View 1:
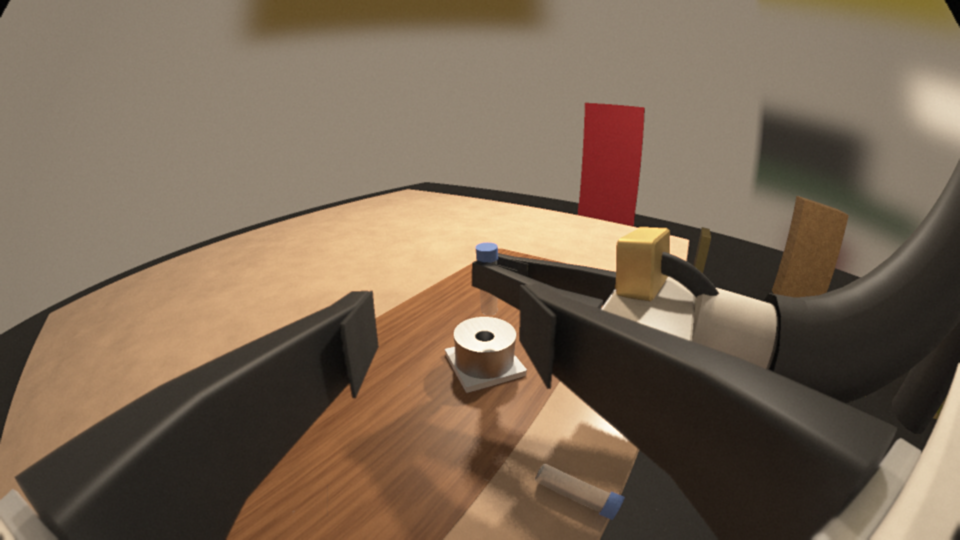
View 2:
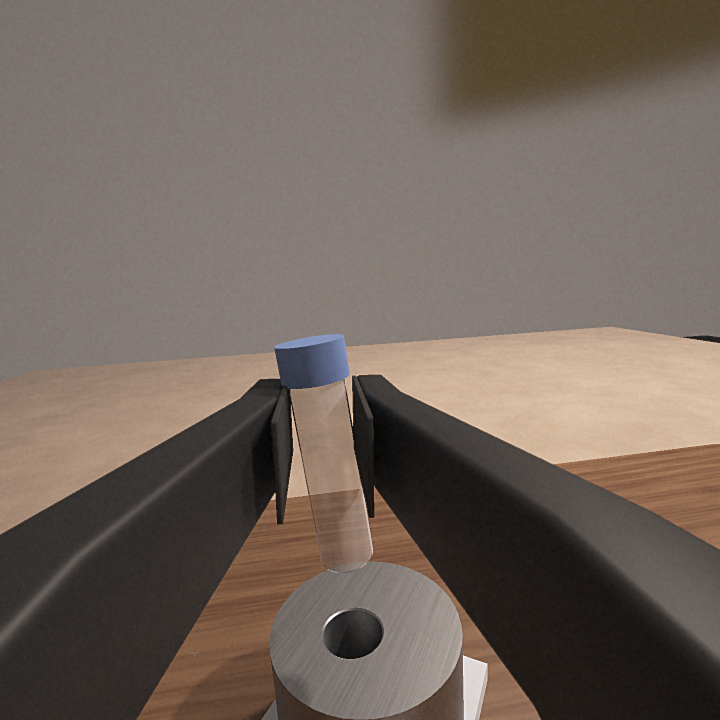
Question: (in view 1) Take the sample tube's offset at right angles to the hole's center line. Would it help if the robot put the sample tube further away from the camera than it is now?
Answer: Yes
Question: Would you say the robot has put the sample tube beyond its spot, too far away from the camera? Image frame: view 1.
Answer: No
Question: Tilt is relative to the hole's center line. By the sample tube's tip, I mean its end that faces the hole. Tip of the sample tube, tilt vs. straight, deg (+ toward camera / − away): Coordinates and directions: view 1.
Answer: -4°
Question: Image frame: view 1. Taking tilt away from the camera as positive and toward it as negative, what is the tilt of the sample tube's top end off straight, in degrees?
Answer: -4°
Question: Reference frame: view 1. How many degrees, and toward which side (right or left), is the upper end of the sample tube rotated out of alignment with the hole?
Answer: 3° to the left
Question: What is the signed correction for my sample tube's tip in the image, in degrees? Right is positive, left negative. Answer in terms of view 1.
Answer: -3°
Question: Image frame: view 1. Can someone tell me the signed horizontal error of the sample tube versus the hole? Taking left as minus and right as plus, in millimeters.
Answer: +3.8 mm
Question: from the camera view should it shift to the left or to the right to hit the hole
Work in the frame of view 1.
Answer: to the left
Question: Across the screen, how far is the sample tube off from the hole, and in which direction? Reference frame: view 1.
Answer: 3.8 mm to the right
